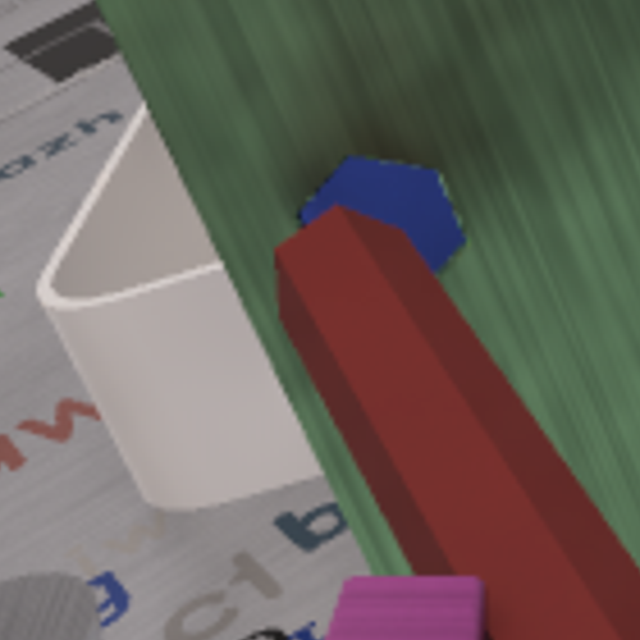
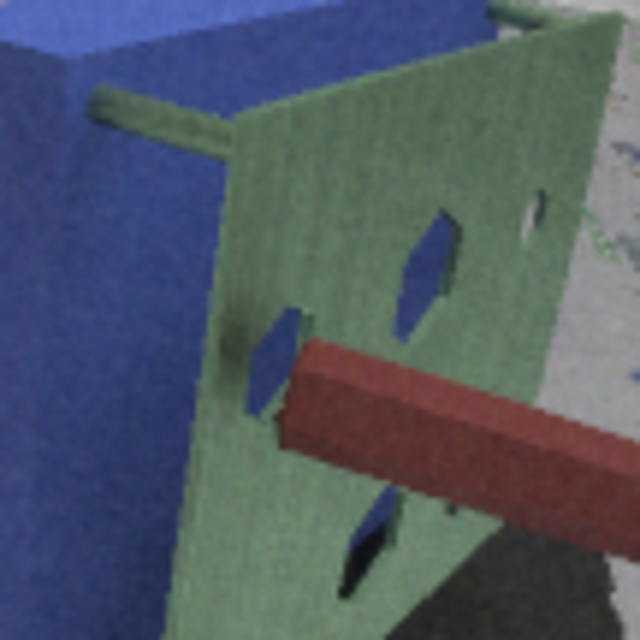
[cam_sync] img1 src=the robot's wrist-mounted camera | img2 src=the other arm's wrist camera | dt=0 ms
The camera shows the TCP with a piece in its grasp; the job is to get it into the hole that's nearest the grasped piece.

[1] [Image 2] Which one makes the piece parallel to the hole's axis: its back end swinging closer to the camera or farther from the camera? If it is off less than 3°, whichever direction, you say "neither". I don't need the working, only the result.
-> Closer
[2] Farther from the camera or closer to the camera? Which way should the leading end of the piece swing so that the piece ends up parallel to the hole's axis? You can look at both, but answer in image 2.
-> Farther
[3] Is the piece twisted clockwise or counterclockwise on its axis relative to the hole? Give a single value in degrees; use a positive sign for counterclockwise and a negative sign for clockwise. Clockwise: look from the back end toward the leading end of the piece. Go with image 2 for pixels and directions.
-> -20
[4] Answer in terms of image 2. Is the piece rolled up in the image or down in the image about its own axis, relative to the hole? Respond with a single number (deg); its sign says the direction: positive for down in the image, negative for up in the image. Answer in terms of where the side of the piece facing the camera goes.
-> -20
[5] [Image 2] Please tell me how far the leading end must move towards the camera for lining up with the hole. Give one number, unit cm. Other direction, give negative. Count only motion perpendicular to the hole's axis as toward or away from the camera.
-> -0.37
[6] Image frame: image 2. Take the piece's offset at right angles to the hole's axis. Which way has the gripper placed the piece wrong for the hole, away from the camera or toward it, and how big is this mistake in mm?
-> Toward the camera, 3.7 mm.
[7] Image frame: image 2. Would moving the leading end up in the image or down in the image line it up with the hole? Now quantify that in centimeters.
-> Up, 0.27 cm
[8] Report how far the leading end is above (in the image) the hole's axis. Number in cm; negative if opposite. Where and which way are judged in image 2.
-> -0.27
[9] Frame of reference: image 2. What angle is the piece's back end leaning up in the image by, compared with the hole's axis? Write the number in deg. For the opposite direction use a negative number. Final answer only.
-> 5
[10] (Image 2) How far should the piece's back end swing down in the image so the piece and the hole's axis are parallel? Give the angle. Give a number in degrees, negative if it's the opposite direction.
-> 5
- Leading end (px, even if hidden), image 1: [338, 269]
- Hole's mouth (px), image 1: [381, 231]
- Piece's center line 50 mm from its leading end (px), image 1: [488, 516]
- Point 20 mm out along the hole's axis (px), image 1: [362, 326]
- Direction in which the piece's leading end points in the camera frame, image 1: [-0.34, -0.36, 0.87]
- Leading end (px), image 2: [288, 390]
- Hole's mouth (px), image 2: [280, 364]
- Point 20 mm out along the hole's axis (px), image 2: [417, 420]
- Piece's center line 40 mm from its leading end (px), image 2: [592, 488]
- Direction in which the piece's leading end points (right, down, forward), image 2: [-0.94, -0.31, 0.17]
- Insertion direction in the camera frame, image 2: [-0.79, -0.39, 0.47]
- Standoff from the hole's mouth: 0.40 cm
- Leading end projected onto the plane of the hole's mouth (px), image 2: [261, 379]
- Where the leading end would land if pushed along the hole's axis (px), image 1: [342, 251]
